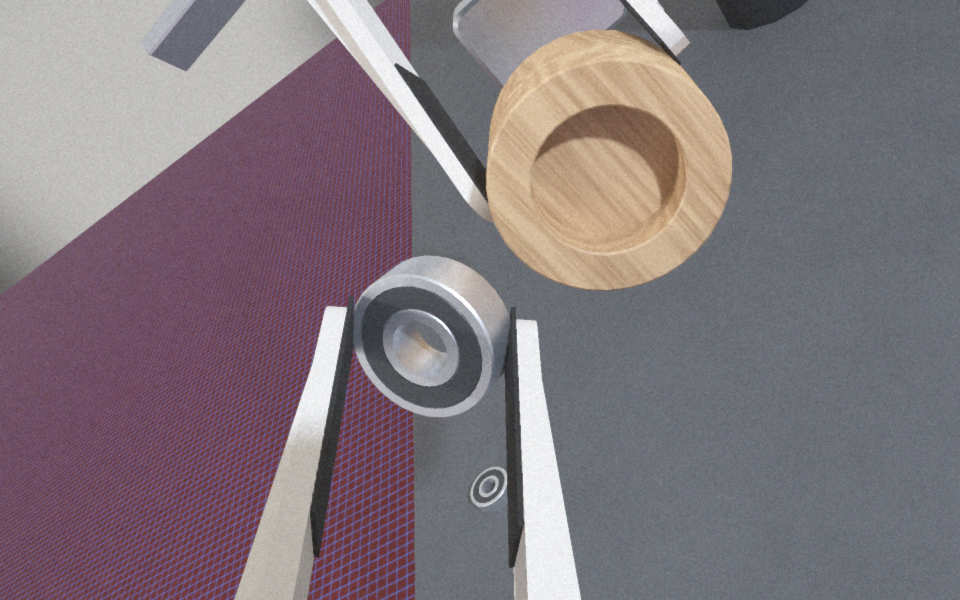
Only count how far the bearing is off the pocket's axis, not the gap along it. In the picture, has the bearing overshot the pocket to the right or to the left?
It has overshot to the left.

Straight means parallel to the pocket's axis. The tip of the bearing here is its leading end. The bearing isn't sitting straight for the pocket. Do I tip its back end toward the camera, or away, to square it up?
Away

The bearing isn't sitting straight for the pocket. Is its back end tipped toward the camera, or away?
Toward

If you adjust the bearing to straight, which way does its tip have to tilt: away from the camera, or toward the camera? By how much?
Toward the camera, 3 degrees

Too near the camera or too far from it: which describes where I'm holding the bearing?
Too far from it.

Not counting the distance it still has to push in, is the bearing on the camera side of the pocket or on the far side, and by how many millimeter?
On the far side, 17.1 mm.

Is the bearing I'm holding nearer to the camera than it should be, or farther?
It's farther than it should be.

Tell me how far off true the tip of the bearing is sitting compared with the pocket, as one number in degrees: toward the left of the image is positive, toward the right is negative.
-22°

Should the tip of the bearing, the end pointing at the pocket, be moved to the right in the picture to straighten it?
No
